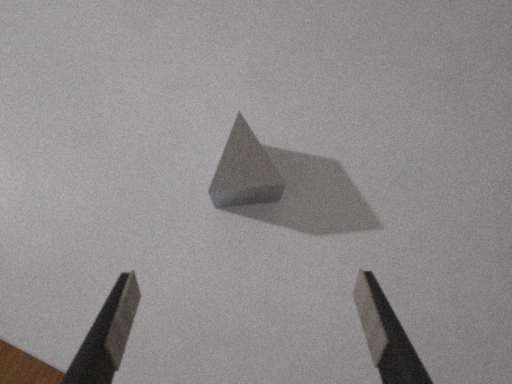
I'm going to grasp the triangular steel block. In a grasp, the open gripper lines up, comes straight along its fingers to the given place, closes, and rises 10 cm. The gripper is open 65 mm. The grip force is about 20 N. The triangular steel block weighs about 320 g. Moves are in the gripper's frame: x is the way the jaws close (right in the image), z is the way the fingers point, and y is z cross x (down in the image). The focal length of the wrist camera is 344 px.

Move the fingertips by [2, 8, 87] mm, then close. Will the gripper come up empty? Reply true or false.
true
